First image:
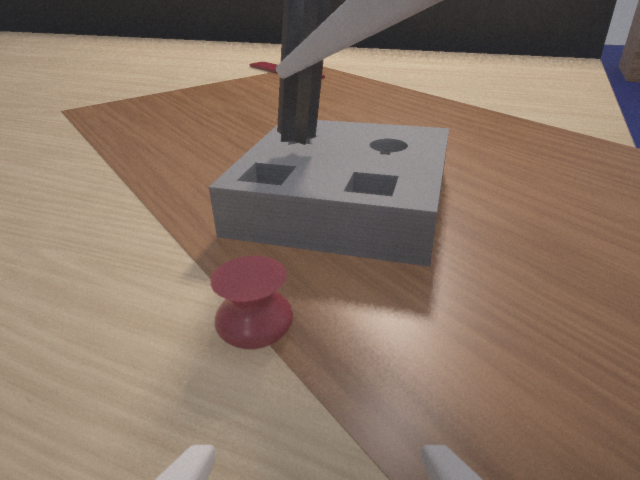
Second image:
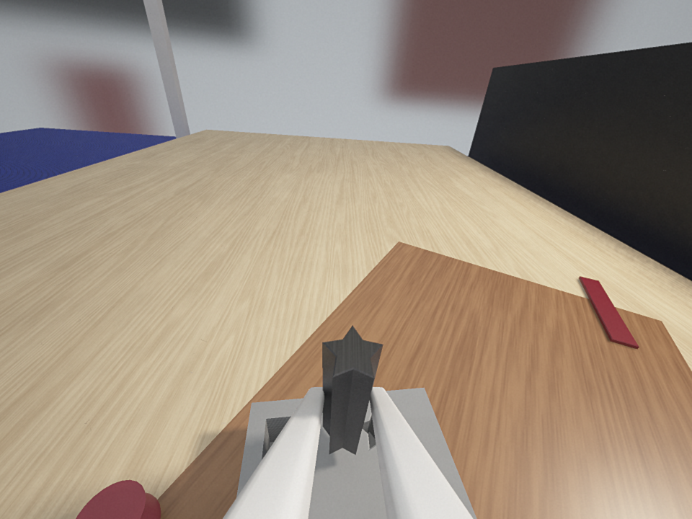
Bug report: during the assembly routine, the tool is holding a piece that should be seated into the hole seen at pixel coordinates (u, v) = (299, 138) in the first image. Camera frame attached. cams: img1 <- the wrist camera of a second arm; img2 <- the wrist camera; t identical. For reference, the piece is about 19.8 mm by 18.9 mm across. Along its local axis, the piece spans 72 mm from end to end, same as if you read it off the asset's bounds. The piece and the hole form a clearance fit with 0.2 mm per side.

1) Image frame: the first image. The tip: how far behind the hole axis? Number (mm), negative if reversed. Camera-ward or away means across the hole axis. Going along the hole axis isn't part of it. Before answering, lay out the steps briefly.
The first image: tip at [295, 137], hole at [299, 138]
The second image: tip at [342, 434], hole at [378, 428]
Let g be the gap along the axis, d the offset away from the first image's camera, and s the offset to the right in the first image
s ≈ -2.0 mm
In the first image it looks 0.7 mm out along the axis: 0.94 g + 0.34 d = 0.7
In the second image it looks -15.5 mm across the axis (right is positive): 0.69 d + 0.72 s = -15.5
Solving: g = 8.1 mm, d = -20.4 mm
=> -20.4

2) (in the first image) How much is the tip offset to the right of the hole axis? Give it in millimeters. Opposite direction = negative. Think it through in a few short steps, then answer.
Tip at [295, 137], hole at [299, 138]
Gap along the axis ≈ 8.1 mm
Pushed straight in, it lands at [296, 152]
Its miss has a component of 3.7 px to the left
Scale that way ≈ 1.89 px/mm
Offset = 3.7 / 1.89 = 2.0 mm
=> -2.0

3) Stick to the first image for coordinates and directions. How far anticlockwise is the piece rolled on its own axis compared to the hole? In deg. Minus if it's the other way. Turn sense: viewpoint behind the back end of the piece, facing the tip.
-7

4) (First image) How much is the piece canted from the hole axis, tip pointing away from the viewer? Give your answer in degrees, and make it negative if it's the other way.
4

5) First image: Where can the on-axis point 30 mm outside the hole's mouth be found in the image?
[296, 82]

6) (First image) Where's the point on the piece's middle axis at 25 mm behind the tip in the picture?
[299, 87]

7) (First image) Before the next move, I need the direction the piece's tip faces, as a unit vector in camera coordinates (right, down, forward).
[-0.10, 0.81, 0.58]

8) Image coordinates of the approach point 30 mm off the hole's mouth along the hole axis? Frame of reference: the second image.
[386, 394]

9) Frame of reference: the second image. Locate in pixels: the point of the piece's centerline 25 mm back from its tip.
[345, 413]

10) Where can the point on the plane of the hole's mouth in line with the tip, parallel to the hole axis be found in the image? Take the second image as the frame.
[341, 442]
